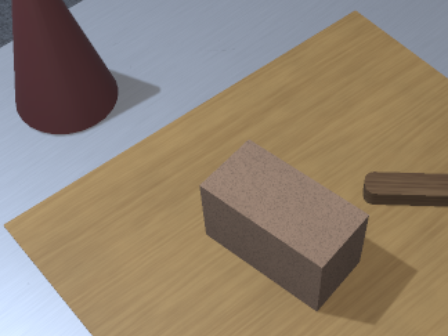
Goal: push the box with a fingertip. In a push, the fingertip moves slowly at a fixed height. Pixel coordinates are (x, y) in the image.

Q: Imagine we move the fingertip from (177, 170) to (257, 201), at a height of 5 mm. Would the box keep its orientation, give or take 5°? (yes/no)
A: no
